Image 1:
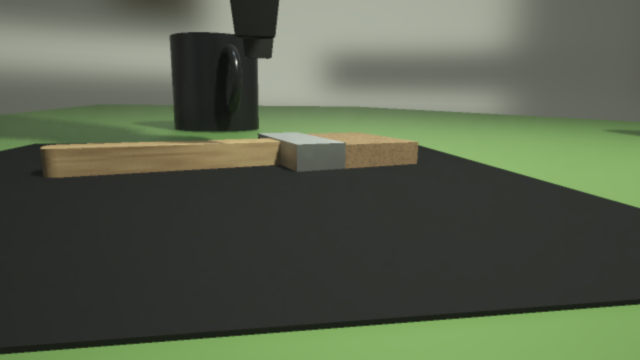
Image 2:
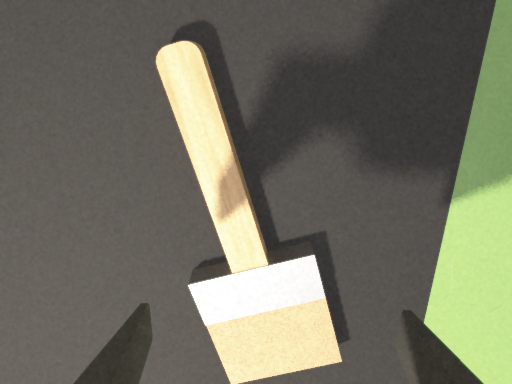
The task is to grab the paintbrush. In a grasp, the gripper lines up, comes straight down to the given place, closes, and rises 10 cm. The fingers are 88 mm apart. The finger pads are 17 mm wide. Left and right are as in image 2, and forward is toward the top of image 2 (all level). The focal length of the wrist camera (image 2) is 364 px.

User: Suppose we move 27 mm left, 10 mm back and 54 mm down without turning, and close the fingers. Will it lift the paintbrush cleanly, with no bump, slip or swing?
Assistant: No

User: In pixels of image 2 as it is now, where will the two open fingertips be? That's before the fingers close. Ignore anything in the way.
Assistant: (128, 261) and (303, 266)
